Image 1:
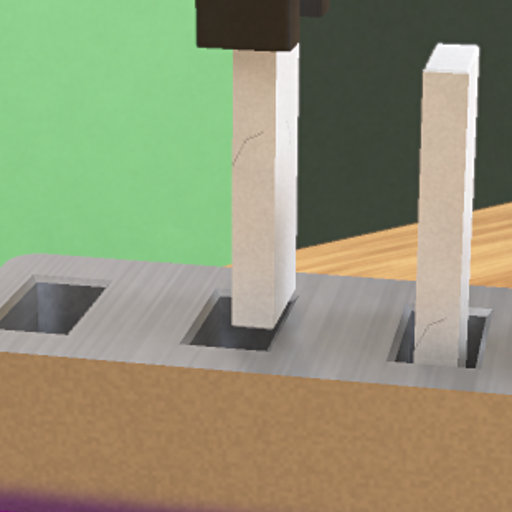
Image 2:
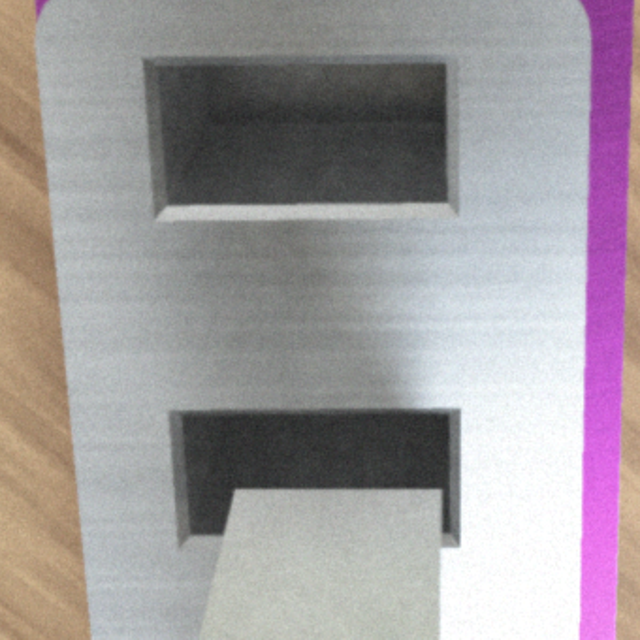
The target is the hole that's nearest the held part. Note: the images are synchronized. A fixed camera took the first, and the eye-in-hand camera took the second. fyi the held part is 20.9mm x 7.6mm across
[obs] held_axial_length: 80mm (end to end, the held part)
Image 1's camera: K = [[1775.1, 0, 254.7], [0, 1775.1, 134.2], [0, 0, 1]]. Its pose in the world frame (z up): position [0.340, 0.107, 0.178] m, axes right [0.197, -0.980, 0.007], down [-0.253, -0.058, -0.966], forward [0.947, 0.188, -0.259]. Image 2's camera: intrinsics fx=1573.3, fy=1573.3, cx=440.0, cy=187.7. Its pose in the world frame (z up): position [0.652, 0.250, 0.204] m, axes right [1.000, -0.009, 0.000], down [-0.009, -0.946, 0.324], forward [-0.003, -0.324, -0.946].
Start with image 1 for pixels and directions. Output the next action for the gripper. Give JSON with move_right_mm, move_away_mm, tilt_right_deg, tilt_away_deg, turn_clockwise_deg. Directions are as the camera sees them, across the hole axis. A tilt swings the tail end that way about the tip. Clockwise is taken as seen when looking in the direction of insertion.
{"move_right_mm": -4.2, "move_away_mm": -1.5, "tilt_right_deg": 0, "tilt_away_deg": 0, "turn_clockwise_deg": -1}
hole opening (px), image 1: [241, 318]
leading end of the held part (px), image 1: [264, 308]
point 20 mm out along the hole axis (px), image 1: [242, 214]
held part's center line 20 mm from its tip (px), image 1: [265, 204]
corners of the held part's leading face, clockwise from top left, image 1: [257, 289], [292, 291], [271, 329], [234, 326]
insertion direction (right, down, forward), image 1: [-0.01, 0.97, 0.26]
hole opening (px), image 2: [317, 480]
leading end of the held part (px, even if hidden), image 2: [339, 519]
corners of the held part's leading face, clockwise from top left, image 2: [240, 491], [436, 491], [436, 548], [243, 548]
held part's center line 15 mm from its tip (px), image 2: [329, 603]
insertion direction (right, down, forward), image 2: [0.00, -0.32, 0.95]
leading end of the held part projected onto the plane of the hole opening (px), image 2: [340, 512]
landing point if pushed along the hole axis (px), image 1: [264, 315]
